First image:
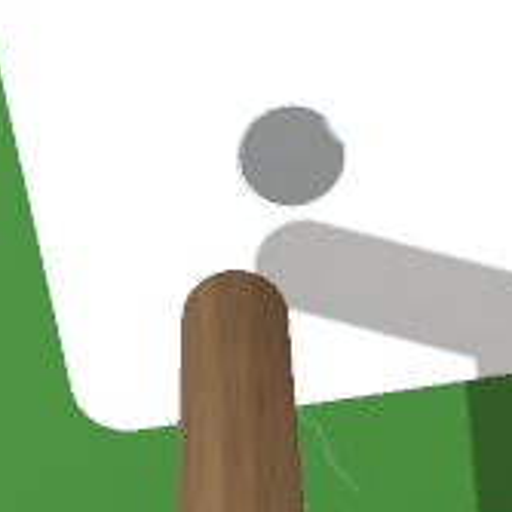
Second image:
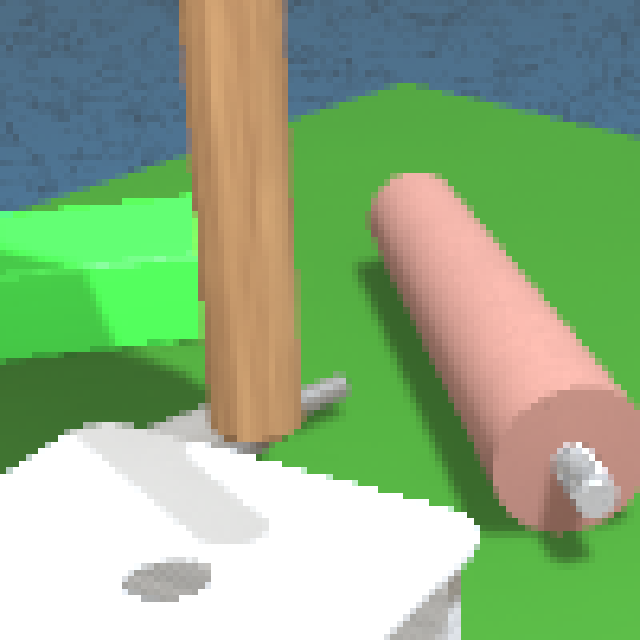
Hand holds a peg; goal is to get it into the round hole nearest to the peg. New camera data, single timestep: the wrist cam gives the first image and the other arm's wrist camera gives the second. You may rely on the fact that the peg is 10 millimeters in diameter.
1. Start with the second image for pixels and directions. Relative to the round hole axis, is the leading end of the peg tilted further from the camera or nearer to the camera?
nearer
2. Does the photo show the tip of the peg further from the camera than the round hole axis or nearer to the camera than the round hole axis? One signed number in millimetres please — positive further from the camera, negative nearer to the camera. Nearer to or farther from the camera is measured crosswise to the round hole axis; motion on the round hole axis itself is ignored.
3
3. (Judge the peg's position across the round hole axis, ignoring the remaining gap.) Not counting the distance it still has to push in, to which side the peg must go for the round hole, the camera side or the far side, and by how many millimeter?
To the camera side, 3 mm.
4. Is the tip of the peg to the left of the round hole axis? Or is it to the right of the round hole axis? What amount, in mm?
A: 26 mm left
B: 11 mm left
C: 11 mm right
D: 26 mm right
C
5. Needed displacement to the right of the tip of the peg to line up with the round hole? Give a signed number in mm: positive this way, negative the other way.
-11
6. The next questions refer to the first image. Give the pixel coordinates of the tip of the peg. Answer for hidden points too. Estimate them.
(235, 314)
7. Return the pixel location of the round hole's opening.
(292, 158)
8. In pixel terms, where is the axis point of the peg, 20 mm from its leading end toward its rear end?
(237, 417)
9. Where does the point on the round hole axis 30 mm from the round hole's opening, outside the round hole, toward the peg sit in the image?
(298, 275)
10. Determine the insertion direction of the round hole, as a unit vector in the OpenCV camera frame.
[-0.02, -0.39, 0.92]
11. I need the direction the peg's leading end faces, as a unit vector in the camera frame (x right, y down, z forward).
[-0.04, -0.43, 0.90]
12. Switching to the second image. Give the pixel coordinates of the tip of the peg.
(256, 429)
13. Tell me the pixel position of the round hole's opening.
(166, 573)
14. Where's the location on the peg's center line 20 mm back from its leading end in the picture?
(245, 249)
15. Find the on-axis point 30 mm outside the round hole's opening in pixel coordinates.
(138, 321)
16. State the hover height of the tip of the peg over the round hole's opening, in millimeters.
15
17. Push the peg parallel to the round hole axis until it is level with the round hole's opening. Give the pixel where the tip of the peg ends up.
(265, 552)
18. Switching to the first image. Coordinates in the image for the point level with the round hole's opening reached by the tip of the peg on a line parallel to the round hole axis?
(236, 252)
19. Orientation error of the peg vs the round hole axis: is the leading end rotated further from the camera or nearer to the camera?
nearer
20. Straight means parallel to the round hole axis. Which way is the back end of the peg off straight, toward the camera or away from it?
Away from the camera, by 2.2°.
